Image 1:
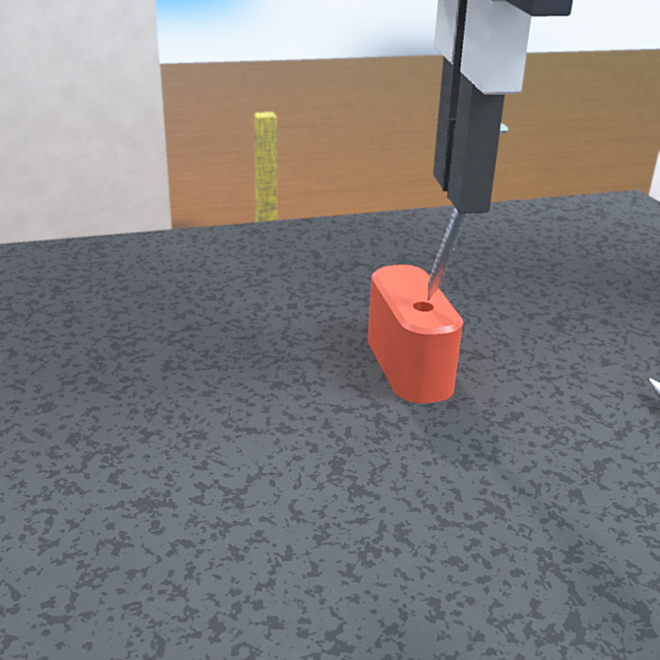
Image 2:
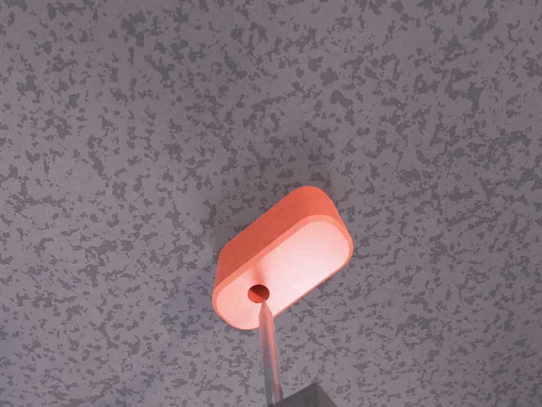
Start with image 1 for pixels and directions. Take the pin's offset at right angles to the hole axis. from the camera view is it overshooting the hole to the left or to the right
to the right

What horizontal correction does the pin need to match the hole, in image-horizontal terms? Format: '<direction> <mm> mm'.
left 1.5 mm

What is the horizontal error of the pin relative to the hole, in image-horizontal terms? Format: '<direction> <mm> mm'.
right 1.5 mm

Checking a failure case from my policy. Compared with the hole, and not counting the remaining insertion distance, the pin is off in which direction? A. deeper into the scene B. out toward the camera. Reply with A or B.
A

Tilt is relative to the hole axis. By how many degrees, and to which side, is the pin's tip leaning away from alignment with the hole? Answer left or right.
12 degrees, left

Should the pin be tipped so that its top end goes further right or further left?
left
